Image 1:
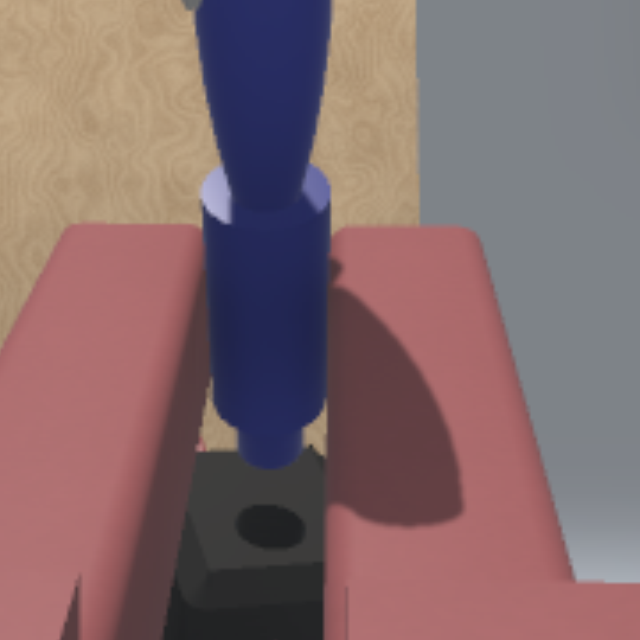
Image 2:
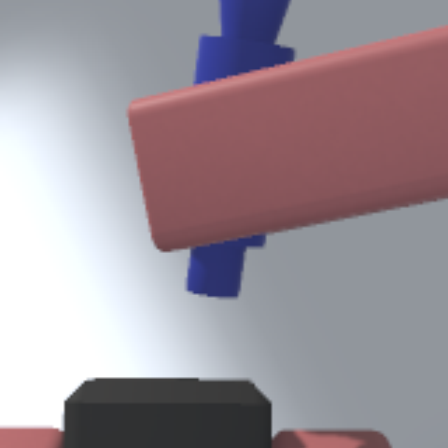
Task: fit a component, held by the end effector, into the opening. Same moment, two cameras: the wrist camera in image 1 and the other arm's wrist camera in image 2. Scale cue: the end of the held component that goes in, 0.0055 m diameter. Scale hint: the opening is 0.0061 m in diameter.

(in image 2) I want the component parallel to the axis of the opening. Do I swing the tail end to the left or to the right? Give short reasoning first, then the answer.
Leading end at (212, 293)
20 mm back along its center line: (240, 96)
If it were straight, that would be at (214, 98)
The difference has a component of 25.7 px to the right
At about 9.87 px/mm, that's 25.7 / 9.87 = 2.6 mm
Its tail end leans asin(2.6 / 20) = 7° that way, so its leading end points to the left
Final answer: Left
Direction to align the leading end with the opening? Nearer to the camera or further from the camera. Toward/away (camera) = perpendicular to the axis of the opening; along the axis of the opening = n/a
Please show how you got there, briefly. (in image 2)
Image 2: leading end at (212, 293), opening at (200, 379)
Image 1: leading end at (270, 445), opening at (270, 526)
Let g be the gap along the axis, d the offset away from image 2's camera, and s the offset to the right in image 2
s ≈ 1.0 mm
In image 2 it looks 8.7 mm out along the axis: 1.0 g + 0.02 d = 8.7
In image 1 it looks -1.0 mm across the axis (right is positive): 0.93 d + 0.36 s = -1.0
Solving: g = 8.7 mm, d = -1.5 mm
Final answer: Further
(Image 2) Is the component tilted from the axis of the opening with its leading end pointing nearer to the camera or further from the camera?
Further
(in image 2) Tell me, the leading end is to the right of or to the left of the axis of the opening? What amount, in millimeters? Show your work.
Leading end at (212, 293), opening at (200, 379)
Gap along the axis ≈ 8.7 mm
Pushed straight in, it lands at (211, 380)
Its miss has a component of 10.3 px to the right
Scale that way ≈ 9.88 px/mm
Offset = 10.3 / 9.88 = 1.0 mm
Final answer: Right, 1.0 mm
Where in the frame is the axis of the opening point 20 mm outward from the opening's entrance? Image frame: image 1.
(302, 317)
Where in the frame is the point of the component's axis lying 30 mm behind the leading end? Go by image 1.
(265, 139)
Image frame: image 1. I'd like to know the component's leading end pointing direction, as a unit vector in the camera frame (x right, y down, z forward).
[0.01, 0.88, 0.47]
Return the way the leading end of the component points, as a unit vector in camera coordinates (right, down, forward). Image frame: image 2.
[-0.14, 0.99, 0.08]
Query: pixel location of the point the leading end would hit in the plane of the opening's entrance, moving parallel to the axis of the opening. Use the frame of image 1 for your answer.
(257, 535)
